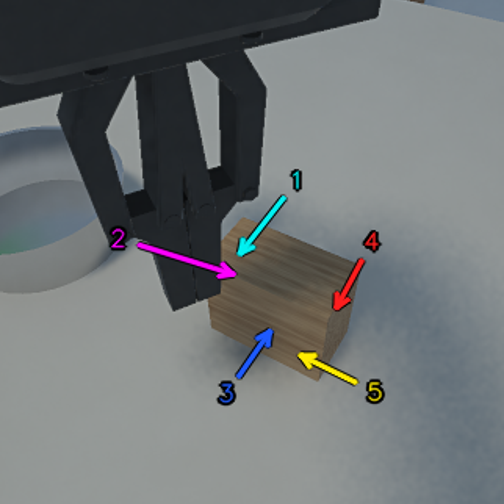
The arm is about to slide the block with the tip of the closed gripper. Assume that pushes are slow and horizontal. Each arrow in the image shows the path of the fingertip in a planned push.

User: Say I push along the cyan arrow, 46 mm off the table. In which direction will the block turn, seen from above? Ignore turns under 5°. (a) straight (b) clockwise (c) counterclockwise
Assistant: c
